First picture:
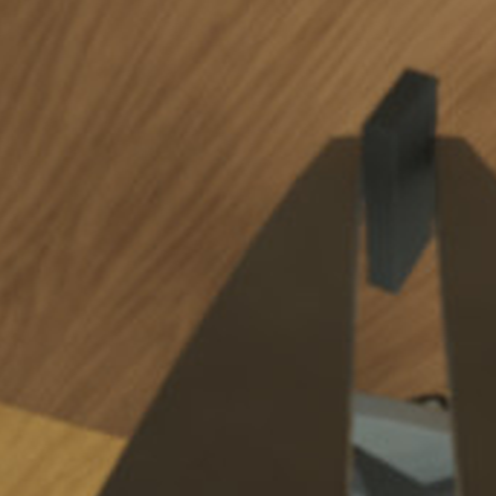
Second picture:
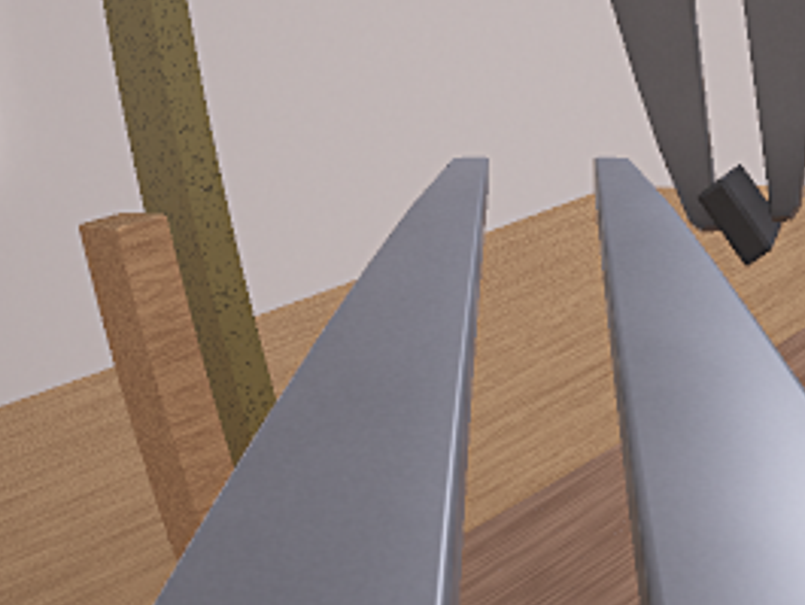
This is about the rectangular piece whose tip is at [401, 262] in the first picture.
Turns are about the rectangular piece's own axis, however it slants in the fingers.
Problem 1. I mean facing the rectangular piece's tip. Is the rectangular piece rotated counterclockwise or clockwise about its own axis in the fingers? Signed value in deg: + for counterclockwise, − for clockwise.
27
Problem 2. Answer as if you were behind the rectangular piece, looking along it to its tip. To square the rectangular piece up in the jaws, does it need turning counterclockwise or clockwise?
Counterclockwise
